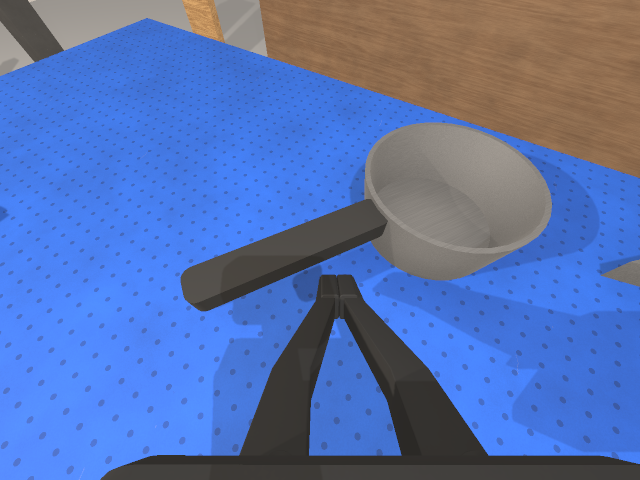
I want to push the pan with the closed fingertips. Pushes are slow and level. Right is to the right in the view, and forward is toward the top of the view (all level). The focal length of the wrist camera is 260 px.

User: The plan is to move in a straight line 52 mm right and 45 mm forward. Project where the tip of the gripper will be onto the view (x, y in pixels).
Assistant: (408, 225)

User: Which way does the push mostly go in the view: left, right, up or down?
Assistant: right

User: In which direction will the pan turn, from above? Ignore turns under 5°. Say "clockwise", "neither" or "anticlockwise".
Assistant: neither

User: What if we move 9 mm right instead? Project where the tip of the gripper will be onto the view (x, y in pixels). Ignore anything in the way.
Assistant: (351, 284)

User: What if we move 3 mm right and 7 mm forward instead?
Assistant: (341, 274)
